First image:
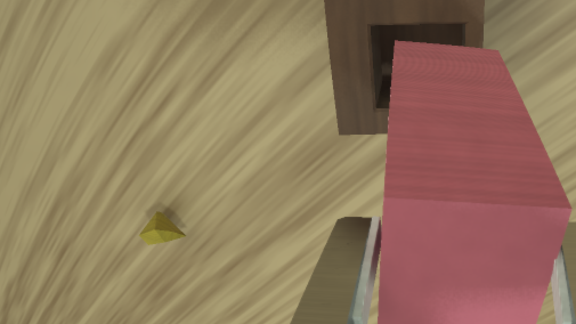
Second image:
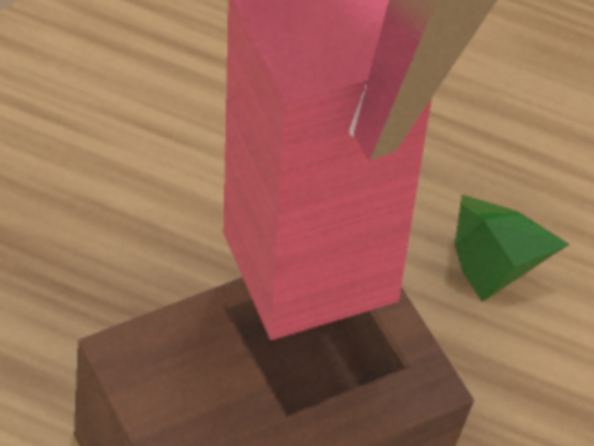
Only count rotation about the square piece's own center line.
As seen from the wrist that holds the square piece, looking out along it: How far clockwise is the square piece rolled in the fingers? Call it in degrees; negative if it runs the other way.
7
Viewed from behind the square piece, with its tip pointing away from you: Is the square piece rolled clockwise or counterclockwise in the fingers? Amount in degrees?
7 degrees clockwise
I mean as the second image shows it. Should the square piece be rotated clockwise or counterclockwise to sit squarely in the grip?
counterclockwise
